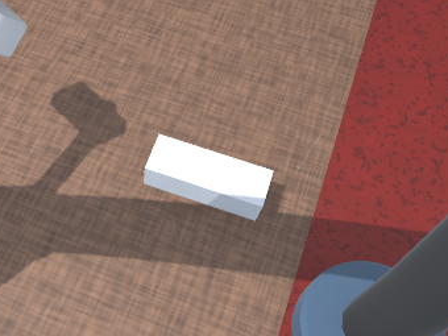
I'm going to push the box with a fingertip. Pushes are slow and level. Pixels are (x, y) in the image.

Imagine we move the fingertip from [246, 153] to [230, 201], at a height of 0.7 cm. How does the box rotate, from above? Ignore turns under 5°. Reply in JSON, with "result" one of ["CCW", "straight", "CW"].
{"result": "CW"}
